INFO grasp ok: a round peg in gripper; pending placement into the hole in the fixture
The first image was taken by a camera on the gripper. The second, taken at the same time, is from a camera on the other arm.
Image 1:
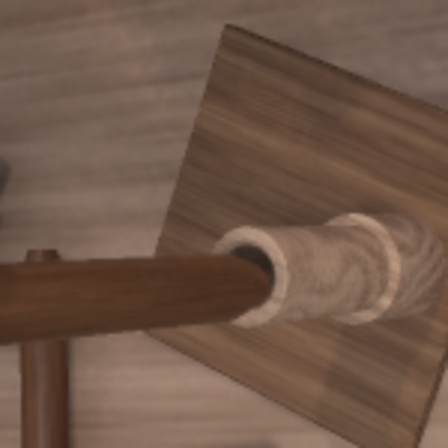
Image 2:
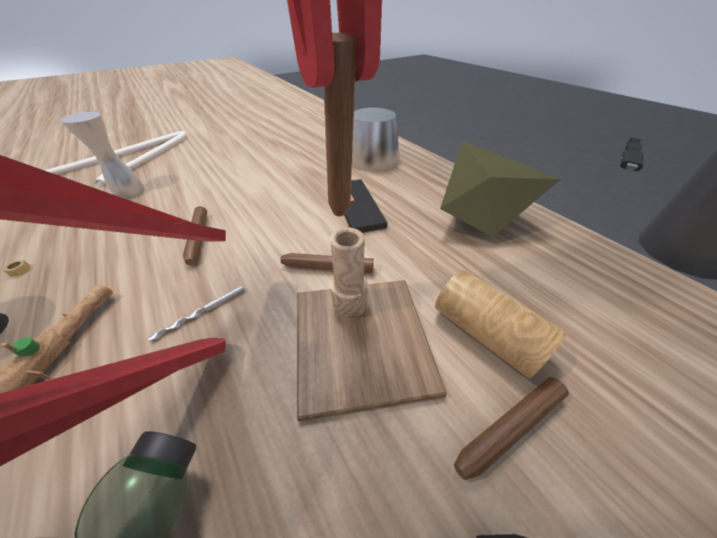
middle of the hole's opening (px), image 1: (244, 277)
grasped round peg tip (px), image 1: (254, 285)
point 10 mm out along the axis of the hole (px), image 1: (202, 280)
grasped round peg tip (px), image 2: (339, 212)
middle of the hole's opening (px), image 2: (347, 237)
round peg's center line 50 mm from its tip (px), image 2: (339, 80)
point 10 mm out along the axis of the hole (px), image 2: (346, 219)
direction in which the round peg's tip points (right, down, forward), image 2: [-0.05, 0.63, 0.78]
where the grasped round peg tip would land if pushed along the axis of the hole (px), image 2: (340, 227)
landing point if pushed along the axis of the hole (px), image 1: (288, 282)
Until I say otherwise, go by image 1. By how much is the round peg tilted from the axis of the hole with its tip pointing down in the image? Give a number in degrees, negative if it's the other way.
0.5
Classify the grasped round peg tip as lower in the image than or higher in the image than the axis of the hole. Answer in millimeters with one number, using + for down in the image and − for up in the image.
1.3
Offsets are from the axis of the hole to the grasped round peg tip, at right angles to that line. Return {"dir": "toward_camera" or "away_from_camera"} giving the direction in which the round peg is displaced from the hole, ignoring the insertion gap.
{"dir": "toward_camera"}
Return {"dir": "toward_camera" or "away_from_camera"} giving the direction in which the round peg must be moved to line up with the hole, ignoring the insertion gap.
{"dir": "away_from_camera"}
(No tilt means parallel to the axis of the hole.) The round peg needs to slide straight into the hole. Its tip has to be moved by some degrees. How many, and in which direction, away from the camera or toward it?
6.2 degrees, away from the camera.
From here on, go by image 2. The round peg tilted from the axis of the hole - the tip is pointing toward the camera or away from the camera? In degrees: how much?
away, 5.6 degrees
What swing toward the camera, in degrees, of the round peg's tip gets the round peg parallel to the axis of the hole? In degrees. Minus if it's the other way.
5.6
